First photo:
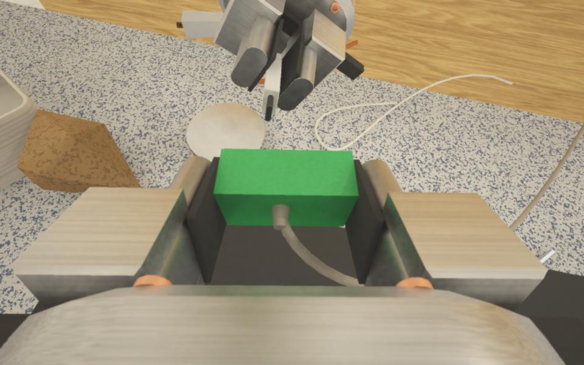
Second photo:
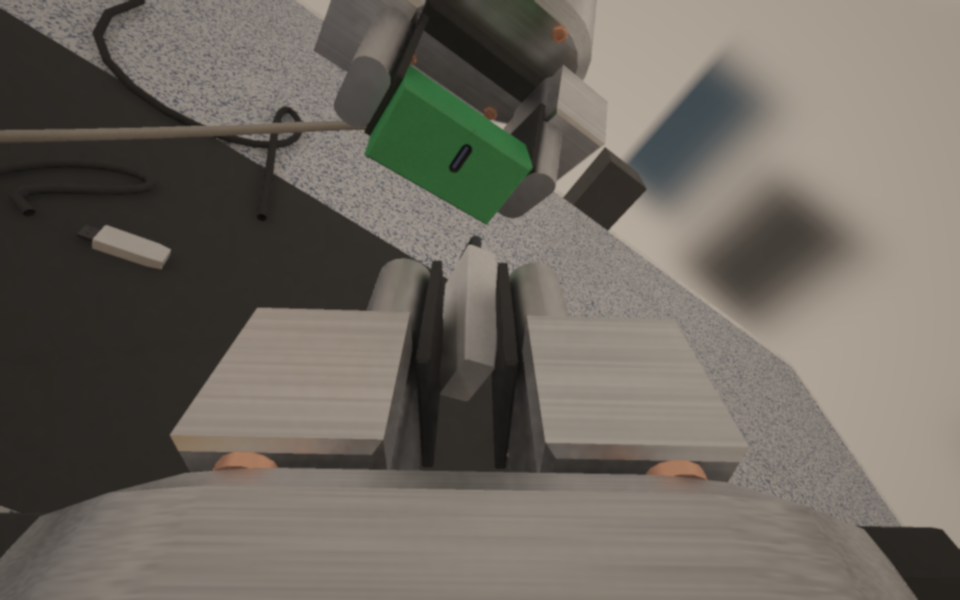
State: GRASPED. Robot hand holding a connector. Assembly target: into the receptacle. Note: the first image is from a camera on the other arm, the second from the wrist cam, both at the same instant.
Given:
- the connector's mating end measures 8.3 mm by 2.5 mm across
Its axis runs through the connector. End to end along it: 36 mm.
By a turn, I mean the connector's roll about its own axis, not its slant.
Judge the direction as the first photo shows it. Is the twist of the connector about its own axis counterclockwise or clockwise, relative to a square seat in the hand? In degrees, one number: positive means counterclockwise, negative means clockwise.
23
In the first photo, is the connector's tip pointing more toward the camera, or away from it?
toward
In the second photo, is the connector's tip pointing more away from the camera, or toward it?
away
